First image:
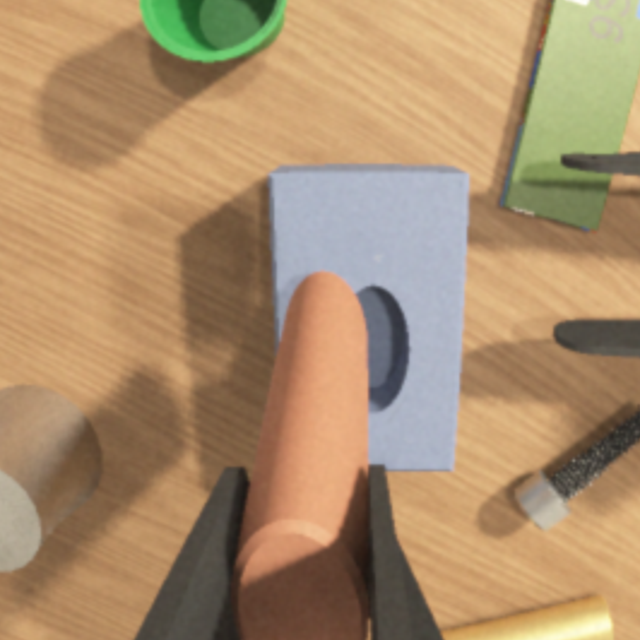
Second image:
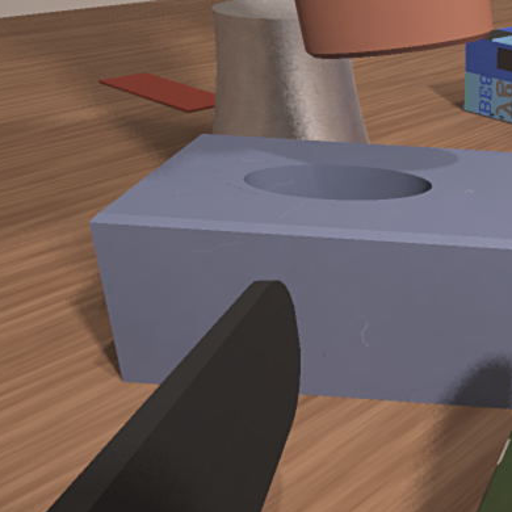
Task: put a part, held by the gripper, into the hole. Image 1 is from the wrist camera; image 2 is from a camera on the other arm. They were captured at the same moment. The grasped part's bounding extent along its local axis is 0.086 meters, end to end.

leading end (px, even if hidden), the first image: (325, 341)
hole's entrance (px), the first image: (373, 351)
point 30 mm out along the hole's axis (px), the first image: (376, 391)
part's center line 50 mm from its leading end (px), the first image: (313, 468)
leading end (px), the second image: (399, 46)
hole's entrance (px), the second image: (338, 181)
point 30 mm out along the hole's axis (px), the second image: (329, 19)
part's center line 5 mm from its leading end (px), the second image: (395, 18)
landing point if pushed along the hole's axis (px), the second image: (401, 165)
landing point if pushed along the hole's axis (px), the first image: (329, 314)
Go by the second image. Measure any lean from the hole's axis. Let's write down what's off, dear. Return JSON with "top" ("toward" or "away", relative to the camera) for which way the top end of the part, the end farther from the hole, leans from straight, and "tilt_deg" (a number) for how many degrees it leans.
{"top": "away", "tilt_deg": 2}
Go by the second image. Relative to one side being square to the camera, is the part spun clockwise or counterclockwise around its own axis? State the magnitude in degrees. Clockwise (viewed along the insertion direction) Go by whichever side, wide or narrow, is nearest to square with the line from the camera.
clockwise, 10 degrees
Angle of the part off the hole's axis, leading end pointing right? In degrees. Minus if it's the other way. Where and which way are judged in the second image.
9
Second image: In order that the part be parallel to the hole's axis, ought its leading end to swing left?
yes
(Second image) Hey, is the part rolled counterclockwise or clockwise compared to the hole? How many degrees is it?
counterclockwise, 1 degree
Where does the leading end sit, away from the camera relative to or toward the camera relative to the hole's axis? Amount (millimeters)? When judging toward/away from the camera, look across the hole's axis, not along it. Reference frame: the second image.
away, 9 mm
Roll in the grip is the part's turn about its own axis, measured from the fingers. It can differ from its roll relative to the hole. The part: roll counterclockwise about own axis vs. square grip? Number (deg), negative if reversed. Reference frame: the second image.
0
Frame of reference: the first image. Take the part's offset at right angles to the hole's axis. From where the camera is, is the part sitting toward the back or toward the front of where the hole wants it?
front
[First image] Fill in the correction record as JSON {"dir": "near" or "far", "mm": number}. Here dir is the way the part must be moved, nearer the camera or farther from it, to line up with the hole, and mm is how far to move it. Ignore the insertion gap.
{"dir": "far", "mm": 10}
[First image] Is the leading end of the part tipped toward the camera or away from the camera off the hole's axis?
toward
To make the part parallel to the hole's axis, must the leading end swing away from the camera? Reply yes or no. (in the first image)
yes
